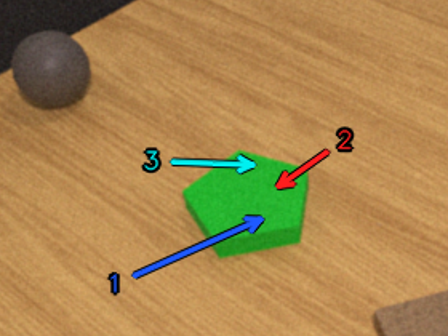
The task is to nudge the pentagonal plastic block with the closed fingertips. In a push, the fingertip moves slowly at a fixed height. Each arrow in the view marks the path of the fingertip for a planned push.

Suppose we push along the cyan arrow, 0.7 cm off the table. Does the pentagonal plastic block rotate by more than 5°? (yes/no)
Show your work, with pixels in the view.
The push goes from [173, 161] to [252, 164].
In the view, it goes mostly right.
The center of mass is at [250, 202].
The push's line passes above the center of mass.
Pushing right, above the center of mass, turns it clockwise.
Answer: yes
